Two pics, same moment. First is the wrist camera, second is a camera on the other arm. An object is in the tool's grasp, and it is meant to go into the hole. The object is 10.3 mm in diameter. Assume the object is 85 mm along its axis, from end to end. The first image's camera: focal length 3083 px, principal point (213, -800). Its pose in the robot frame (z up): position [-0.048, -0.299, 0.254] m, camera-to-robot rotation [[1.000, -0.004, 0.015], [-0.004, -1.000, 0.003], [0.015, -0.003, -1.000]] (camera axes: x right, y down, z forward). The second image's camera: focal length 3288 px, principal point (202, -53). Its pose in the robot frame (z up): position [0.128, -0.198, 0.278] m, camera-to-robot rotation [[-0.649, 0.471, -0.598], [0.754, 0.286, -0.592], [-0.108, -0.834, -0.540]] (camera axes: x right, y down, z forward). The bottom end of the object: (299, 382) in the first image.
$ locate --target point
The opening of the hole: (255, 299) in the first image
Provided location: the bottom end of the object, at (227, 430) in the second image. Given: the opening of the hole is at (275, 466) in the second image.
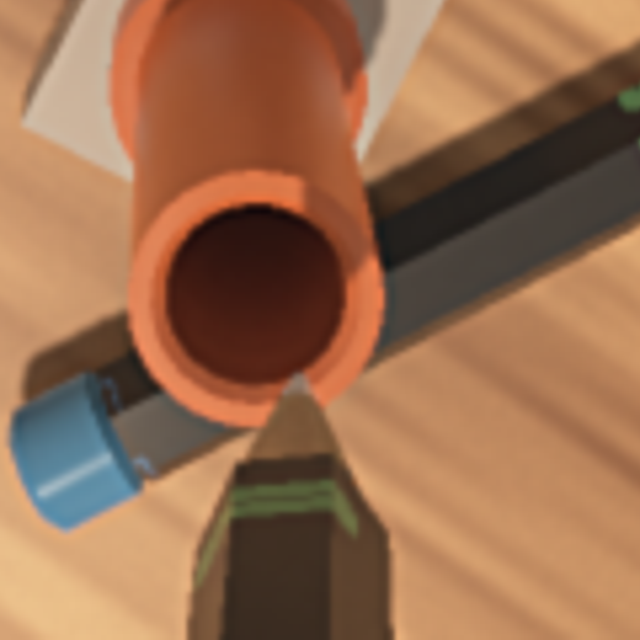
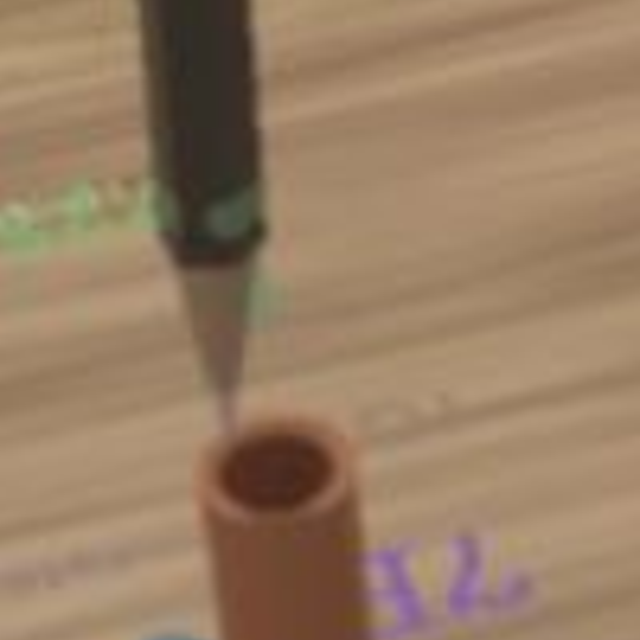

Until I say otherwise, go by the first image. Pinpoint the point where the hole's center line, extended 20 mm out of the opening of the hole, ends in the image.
(266, 427)

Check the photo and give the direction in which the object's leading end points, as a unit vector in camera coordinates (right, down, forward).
[0.04, 0.01, 1.00]

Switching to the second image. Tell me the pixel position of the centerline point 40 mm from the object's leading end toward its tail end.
(200, 78)

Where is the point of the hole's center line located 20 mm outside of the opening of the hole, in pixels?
(254, 304)

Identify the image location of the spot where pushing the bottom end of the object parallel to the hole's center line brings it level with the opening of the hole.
(233, 467)

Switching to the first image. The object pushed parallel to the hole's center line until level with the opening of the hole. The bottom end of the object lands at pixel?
(295, 352)

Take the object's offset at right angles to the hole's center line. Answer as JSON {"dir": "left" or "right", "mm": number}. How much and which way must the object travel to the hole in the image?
{"dir": "left", "mm": 2.1}

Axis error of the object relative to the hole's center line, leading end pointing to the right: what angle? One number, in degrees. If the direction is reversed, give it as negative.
3

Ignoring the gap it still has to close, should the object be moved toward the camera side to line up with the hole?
Yes

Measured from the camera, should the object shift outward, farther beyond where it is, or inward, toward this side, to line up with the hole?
Inward

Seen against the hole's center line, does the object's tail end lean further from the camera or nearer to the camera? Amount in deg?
nearer, 1 degree

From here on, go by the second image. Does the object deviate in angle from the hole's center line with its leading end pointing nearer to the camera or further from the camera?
nearer

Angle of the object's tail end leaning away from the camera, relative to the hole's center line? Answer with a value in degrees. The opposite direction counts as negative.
2
